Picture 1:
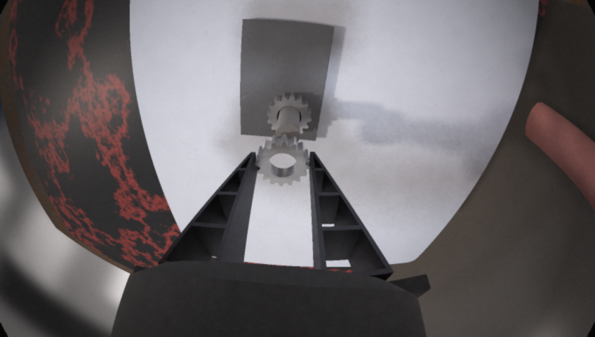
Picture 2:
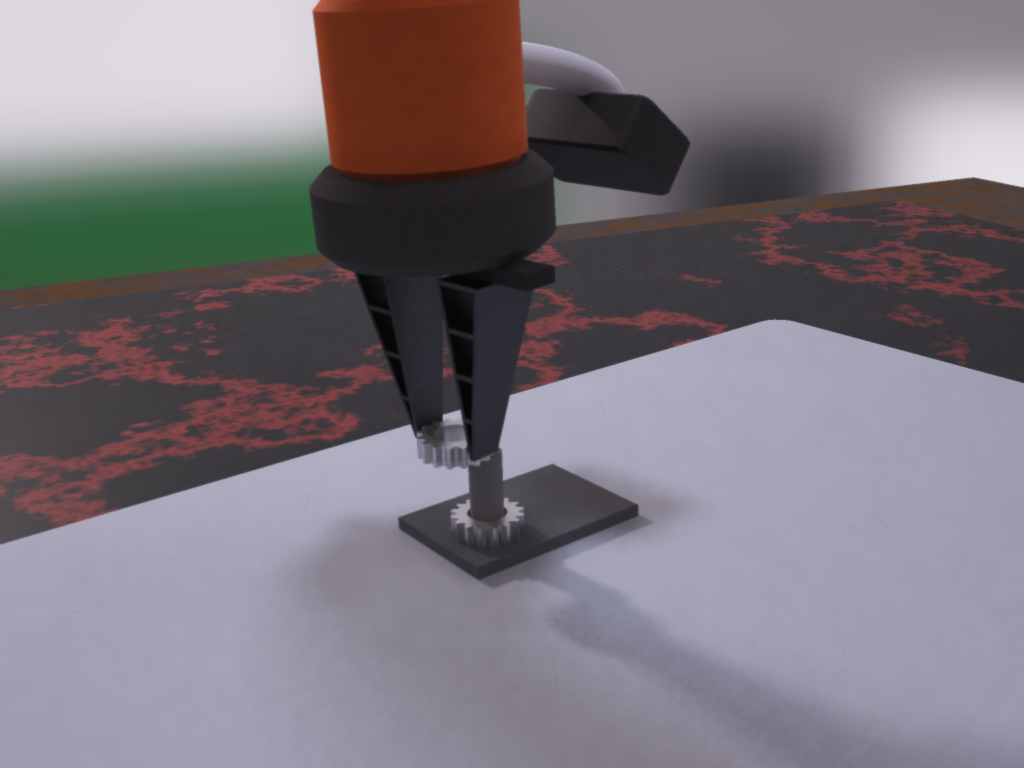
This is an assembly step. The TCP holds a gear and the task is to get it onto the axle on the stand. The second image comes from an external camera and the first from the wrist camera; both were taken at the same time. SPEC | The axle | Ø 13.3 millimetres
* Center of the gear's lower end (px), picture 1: (282, 157)
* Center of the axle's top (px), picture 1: (287, 135)
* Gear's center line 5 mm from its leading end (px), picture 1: (282, 162)
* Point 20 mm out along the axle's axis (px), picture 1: (285, 156)
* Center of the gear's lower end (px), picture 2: (455, 452)
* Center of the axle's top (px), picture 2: (484, 451)
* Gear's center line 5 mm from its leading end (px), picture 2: (455, 440)
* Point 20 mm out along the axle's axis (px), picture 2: (482, 402)
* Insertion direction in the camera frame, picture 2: [0.03, 0.94, 0.34]
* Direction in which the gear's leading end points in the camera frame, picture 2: [0.03, 0.93, 0.37]
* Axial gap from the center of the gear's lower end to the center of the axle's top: 2.5 mm
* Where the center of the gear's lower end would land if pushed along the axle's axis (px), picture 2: (456, 458)
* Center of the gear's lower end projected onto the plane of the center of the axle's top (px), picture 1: (283, 154)
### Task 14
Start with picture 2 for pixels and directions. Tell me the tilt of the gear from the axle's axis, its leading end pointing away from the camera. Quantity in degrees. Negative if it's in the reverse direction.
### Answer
2
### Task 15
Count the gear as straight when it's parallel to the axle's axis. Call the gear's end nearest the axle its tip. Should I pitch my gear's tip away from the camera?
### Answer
No.
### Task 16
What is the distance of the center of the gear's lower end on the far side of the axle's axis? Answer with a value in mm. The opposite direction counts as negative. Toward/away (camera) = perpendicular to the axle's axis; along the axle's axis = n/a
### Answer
-5.7
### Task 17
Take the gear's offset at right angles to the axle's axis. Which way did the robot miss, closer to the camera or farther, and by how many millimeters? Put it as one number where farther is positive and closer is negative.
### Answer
-5.7 mm
